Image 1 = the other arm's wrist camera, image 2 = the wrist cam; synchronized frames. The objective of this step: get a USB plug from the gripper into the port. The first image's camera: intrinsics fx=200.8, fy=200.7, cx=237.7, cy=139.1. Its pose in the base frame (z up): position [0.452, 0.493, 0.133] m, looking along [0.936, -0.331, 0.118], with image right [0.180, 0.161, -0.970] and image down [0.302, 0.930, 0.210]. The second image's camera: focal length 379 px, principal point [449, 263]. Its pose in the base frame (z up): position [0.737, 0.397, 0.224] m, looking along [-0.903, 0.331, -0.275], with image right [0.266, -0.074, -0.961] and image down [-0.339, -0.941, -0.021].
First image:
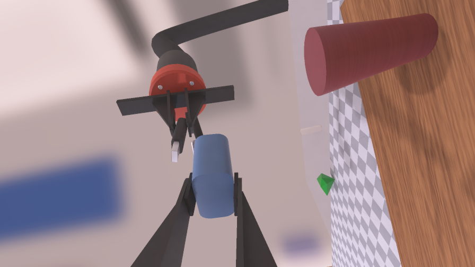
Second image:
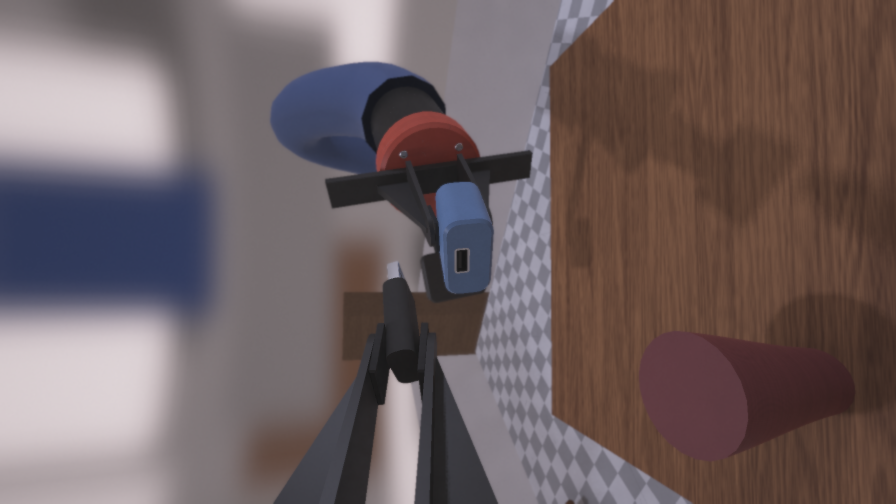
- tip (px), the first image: [174, 156]
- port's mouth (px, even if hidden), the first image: [209, 157]
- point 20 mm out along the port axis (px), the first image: [209, 139]
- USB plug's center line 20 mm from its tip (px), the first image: [178, 141]
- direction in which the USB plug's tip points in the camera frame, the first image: [0.08, 0.61, -0.79]
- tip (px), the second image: [397, 273]
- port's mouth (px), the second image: [462, 260]
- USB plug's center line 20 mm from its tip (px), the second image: [400, 308]
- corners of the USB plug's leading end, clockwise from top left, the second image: [386, 263], [397, 260], [406, 282], [396, 285]
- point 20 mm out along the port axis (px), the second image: [469, 291]
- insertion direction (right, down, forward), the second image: [-0.12, -0.64, 0.76]
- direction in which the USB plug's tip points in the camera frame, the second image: [-0.17, -0.61, 0.78]
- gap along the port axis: 15.6 mm
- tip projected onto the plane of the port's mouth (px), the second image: [396, 249]
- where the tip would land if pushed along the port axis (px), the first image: [171, 171]
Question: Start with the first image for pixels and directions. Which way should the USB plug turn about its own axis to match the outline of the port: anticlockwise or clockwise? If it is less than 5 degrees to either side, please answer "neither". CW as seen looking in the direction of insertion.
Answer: clockwise
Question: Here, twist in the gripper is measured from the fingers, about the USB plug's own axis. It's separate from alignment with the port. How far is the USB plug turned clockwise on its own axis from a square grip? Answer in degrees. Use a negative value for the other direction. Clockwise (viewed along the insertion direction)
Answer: -12
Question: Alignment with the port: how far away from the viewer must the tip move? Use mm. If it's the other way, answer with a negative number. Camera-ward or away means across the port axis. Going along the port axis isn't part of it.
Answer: -16.1
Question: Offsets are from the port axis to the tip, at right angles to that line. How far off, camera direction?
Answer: 16.1 mm too far from the camera.
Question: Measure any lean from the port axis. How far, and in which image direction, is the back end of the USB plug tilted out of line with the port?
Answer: 3° to the right
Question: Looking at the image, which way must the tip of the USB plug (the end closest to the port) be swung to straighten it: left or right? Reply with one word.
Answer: right
